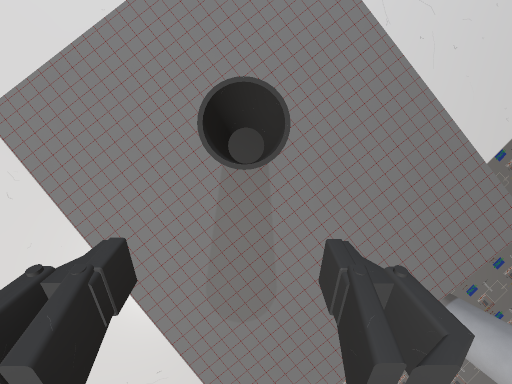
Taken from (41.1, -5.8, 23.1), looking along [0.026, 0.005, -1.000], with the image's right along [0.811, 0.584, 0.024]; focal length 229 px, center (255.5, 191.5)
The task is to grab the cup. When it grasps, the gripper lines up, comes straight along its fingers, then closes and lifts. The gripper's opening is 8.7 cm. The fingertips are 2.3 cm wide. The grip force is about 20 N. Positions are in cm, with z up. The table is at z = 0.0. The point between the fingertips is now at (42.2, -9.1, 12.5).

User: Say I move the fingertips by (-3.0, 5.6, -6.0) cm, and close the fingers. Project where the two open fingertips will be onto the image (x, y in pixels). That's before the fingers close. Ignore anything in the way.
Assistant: (187, 146) and (308, 148)

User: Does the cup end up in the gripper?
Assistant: Yes
